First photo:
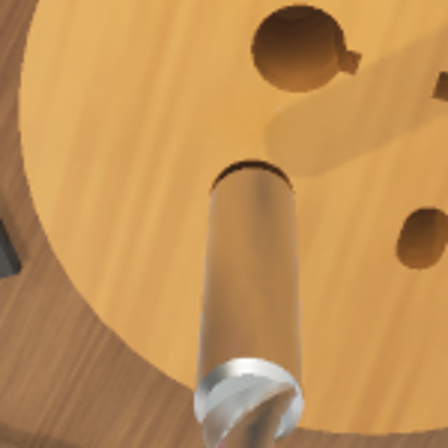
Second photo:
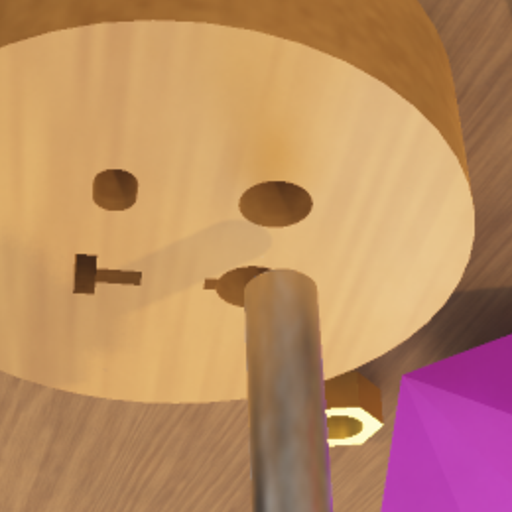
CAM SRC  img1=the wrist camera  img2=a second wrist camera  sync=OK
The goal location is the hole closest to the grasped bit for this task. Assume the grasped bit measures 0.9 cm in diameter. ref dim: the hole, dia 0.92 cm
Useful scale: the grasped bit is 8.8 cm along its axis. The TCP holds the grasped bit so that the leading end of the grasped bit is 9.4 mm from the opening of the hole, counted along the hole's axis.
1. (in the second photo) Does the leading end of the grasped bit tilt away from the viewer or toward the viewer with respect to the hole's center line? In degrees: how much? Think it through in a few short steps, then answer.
Leading end at (280, 285)
20 mm back along its center line: (288, 432)
If it were straight, that would be at (283, 429)
The difference has a component of 2.6 px away from the viewer
At about 4.06 px/mm, that's 2.6 / 4.06 = 0.6 mm
Its back end leans asin(0.6 / 20) = 2° that way, so its leading end points toward the viewer
So: toward, 2°
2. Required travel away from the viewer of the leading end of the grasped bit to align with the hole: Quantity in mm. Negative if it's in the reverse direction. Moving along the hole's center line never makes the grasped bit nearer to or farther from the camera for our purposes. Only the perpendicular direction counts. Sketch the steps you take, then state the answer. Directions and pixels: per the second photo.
The second photo: leading end at (280, 285), hole at (275, 204)
The first photo: leading end at (252, 204), hole at (251, 197)
Let g be the gap along the axis, d the offset away from the second photo's camera, and s the offset to the right in the second photo
s ≈ 0.4 mm
In the second photo it looks 9.9 mm out along the axis: 0.77 g + 0.64 d = 9.9
In the first photo it looks 0.7 mm out along the axis: 0.46 g - 0.88 d - 0.09 s = 0.7
Solving: g = 9.4 mm, d = 4.1 mm
So: -4.1
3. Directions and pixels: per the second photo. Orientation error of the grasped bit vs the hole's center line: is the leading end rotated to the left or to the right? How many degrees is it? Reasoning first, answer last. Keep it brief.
Leading end at (280, 285)
20 mm back along its center line: (288, 432)
If it were straight, that would be at (283, 429)
The difference has a component of 4.2 px to the right
At about 8.81 px/mm, that's 4.2 / 8.81 = 0.5 mm
Its back end leans asin(0.5 / 20) = 1° that way, so its leading end points to the left
So: left, 1°
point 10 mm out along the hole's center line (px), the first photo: (253, 241)
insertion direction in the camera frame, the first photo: [0.00, -0.35, 0.94]
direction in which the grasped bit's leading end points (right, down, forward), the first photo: [0.02, -0.32, 0.95]
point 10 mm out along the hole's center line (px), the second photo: (277, 269)
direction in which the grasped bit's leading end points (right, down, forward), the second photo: [-0.06, -0.91, 0.41]
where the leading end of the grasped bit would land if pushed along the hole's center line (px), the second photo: (279, 224)
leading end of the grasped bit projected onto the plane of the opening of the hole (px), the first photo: (251, 163)
